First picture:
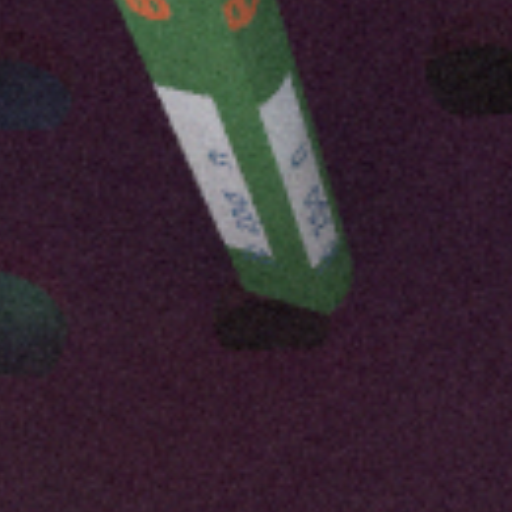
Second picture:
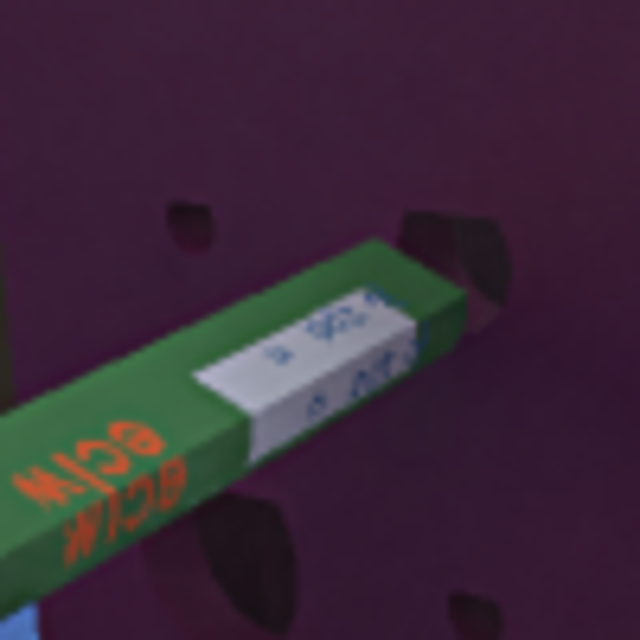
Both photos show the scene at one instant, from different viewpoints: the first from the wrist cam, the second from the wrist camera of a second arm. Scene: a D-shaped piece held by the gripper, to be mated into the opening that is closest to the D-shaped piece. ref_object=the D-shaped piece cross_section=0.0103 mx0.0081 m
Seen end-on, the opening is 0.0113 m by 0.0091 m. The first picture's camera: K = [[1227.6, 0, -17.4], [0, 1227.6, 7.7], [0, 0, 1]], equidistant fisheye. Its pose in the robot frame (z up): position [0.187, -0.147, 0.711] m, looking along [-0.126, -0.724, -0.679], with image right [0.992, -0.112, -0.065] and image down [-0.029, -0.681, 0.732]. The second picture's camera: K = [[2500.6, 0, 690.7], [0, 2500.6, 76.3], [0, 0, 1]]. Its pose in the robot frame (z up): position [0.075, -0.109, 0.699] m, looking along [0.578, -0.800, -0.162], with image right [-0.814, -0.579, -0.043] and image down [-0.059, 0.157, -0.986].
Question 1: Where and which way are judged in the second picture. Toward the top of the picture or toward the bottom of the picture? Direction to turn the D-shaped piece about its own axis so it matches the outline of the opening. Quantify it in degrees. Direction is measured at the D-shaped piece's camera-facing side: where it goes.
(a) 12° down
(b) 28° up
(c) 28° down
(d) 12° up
b

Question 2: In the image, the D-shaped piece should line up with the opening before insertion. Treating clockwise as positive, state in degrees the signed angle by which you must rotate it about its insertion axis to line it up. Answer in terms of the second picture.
-28°

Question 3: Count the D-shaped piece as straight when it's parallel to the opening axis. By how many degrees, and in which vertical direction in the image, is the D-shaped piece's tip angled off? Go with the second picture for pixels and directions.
5° up

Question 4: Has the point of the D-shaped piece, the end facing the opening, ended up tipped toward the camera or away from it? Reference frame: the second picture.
Away from it

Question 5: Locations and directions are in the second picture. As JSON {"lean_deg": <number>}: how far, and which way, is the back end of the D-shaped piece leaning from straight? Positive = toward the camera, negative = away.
{"lean_deg": 15}

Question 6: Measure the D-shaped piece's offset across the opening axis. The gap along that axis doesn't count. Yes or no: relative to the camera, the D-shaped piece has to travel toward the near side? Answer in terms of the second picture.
Yes
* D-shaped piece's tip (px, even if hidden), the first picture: (299, 278)
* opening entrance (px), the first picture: (272, 316)
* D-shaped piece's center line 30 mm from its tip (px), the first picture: (229, 86)
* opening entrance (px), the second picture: (453, 258)
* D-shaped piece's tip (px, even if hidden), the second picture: (410, 296)
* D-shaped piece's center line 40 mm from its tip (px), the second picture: (119, 453)
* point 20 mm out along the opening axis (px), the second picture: (266, 319)
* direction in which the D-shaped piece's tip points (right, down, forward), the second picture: [0.34, -0.16, 0.93]
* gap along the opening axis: 2.4 mm
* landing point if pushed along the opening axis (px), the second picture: (431, 289)
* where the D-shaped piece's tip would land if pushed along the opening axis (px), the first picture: (296, 291)

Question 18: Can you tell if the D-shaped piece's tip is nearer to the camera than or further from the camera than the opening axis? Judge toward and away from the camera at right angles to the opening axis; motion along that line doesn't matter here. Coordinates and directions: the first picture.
further
